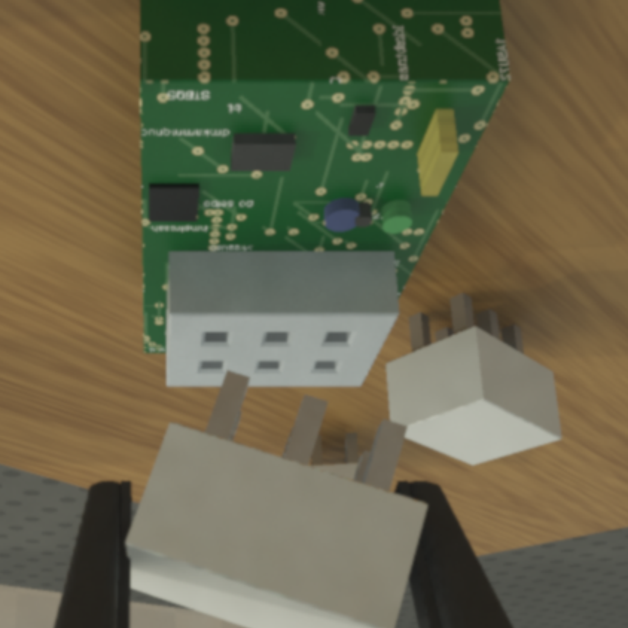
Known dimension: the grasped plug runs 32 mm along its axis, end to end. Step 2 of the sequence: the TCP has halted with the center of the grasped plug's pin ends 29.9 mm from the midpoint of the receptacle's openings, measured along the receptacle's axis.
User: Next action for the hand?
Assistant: Tilt the grasped plug's back end 19° right and 4° to the far side, pivoting on its leading end. Move the grasped plug 5.4 mm left and 35.6 mm to the far side. Then guide it straight in.
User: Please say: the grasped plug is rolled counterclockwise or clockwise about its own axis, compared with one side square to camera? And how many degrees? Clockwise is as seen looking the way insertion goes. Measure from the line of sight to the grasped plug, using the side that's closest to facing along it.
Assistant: 2° clockwise
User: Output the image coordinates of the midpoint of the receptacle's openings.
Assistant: (273, 354)
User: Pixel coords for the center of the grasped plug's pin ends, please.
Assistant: (307, 419)
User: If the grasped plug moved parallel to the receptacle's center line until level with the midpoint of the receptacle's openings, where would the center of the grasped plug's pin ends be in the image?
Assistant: (298, 251)
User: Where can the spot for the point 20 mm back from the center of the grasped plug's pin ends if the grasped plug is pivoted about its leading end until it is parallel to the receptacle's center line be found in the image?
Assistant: (313, 544)
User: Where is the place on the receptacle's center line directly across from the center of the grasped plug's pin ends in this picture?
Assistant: (279, 493)
